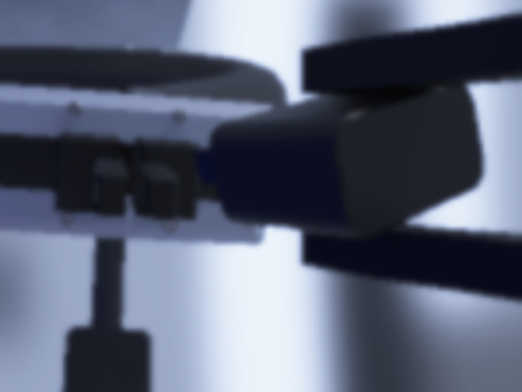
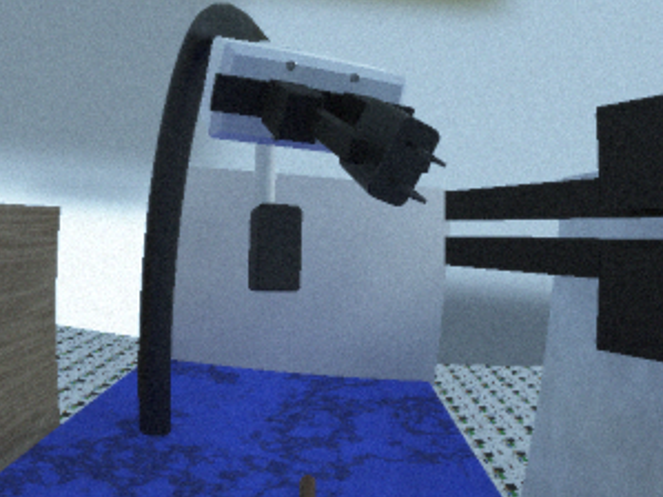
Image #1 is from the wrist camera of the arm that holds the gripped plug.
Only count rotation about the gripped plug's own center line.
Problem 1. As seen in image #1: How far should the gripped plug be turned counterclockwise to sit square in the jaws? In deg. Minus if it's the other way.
-14
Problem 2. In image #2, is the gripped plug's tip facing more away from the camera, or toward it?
Toward
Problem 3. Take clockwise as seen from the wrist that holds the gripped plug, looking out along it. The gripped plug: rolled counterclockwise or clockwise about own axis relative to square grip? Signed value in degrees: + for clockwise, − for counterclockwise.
-14
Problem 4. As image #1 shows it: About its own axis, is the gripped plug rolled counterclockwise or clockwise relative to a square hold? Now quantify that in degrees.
Counterclockwise, 14°
